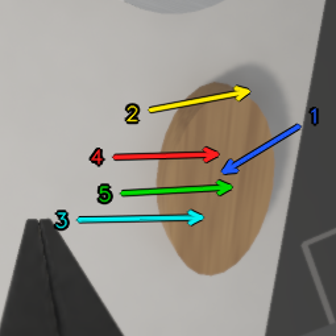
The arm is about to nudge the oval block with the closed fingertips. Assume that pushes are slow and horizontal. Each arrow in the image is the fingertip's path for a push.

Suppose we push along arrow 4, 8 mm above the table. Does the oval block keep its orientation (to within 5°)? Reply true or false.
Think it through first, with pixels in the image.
The push goes from (115, 157) to (216, 154).
In the image, it goes mostly right.
The center of mass is at (212, 183).
The push's line passes above the center of mass.
Pushing right, above the center of mass, turns it clockwise.
Answer: false
